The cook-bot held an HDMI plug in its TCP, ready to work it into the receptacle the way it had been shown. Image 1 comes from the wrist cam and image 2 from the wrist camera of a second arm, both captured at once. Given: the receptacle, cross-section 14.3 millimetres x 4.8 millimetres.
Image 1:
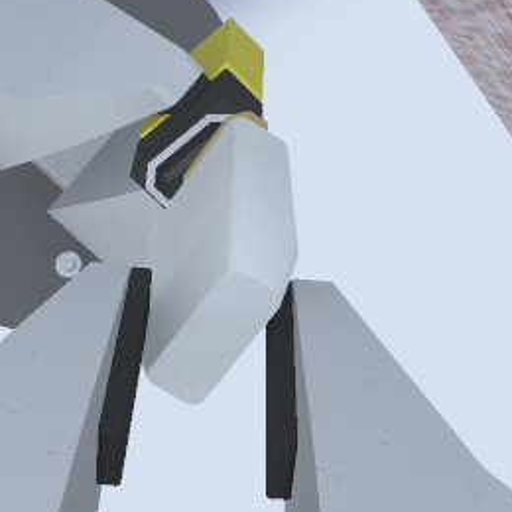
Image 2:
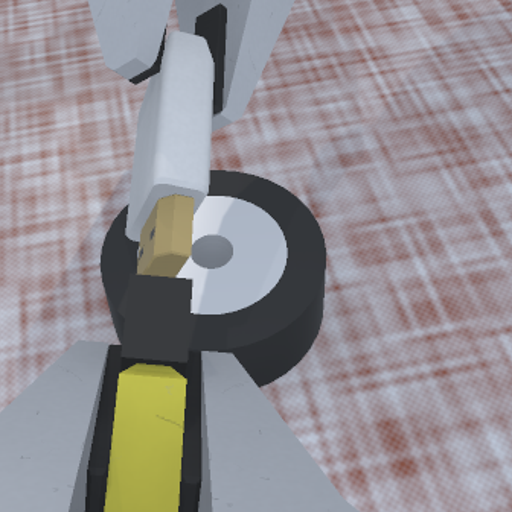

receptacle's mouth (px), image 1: [195, 156]
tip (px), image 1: [220, 154]
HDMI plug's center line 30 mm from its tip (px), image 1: [215, 290]
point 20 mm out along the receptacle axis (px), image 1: [184, 240]
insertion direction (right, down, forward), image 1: [0.03, -0.35, 0.94]
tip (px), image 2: [160, 275]
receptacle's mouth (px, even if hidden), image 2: [159, 302]
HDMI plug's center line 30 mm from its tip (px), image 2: [174, 99]
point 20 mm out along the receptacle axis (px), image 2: [170, 167]
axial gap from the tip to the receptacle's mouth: 6 mm
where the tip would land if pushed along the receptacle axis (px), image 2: [156, 316]
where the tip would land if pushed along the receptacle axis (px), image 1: [222, 133]

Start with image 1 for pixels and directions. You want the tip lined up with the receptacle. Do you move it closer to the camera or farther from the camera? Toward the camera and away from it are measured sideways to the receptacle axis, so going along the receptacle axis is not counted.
farther

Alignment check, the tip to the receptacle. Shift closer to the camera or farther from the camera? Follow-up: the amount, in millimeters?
farther, 4 mm

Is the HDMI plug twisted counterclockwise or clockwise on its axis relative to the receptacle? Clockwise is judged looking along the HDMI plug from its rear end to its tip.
counterclockwise

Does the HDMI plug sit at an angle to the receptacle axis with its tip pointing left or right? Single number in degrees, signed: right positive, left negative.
-1.2

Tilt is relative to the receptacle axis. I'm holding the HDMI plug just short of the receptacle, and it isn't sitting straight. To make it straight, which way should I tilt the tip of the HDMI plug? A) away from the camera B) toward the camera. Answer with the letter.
B
